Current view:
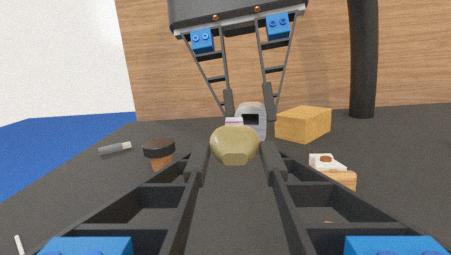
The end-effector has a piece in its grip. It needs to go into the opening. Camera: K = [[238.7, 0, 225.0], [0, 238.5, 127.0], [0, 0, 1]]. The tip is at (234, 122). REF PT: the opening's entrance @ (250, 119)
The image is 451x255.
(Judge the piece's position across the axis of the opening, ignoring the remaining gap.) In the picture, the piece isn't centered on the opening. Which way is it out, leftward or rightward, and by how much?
Leftward, 9.8 mm
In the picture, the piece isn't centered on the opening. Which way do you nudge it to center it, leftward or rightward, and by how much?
Rightward, 9.8 mm
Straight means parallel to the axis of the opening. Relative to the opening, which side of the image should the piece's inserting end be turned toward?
Right
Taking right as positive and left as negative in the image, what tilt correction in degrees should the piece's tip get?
6.7°
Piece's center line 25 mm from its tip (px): (234, 133)
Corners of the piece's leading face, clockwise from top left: (226, 117), (242, 117), (242, 127), (226, 127)
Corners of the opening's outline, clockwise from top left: (242, 114), (258, 114), (258, 124), (242, 124)
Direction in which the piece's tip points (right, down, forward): [0.03, -0.29, 0.96]
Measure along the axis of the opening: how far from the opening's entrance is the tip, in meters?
Can't tell exactly when looking along the axis: roughly 0.0080 to 0.0270 m. A side view would settle it.
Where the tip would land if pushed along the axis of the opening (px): (236, 118)
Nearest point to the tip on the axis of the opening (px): (249, 123)
